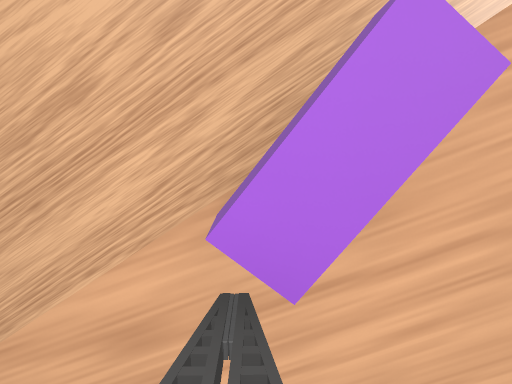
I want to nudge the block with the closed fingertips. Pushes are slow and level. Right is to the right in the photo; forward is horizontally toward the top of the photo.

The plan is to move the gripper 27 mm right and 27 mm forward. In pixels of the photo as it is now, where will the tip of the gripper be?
[305, 236]

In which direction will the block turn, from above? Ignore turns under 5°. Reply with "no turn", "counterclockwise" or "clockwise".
counterclockwise

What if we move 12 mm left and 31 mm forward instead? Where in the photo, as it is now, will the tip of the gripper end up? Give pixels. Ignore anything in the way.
[200, 225]
